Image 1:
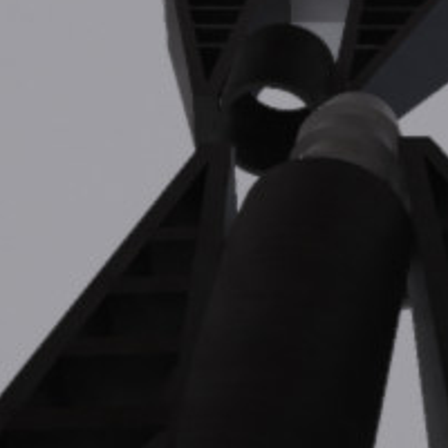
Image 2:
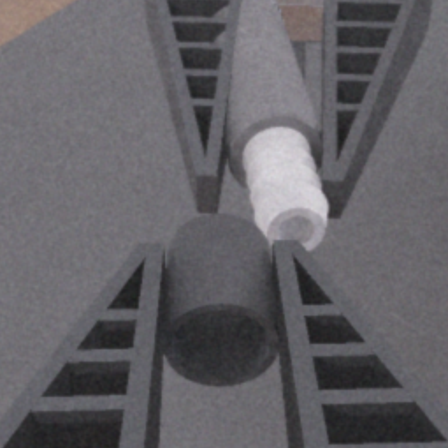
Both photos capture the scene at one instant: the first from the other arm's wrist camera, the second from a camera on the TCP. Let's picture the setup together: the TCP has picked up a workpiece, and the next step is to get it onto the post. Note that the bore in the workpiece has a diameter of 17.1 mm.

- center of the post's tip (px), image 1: x=357, y=129
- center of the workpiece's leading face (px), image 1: x=269, y=131
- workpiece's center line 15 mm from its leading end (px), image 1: x=279, y=93
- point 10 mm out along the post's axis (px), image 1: x=366, y=100
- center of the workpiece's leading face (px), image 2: x=218, y=254
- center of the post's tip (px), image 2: x=296, y=231
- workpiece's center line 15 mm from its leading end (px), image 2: x=220, y=307
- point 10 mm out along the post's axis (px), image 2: x=303, y=260
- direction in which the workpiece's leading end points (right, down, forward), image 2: [-0.03, -0.66, 0.75]
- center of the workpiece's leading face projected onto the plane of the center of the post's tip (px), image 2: x=208, y=188
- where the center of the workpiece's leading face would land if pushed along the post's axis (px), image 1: x=242, y=194
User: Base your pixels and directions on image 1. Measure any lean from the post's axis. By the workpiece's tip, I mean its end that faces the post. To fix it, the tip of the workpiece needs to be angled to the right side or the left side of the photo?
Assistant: It needs to be angled to the left side.
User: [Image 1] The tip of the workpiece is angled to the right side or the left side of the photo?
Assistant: It is angled to the right side.
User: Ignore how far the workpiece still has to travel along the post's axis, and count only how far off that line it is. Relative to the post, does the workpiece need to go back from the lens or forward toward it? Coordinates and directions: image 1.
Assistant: Forward toward the lens, 19 mm.
